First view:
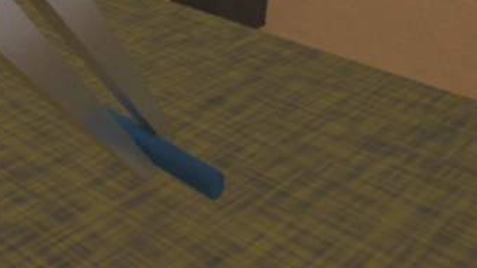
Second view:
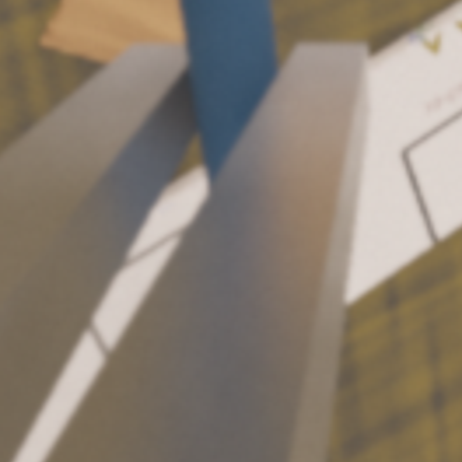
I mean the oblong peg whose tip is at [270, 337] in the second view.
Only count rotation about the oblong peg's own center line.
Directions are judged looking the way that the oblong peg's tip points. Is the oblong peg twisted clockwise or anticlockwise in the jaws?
Anticlockwise
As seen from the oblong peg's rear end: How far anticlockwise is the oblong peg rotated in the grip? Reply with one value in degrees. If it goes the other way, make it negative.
+18
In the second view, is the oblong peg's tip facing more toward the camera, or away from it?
Away
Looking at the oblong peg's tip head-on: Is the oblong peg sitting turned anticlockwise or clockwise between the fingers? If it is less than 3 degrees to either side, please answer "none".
Clockwise
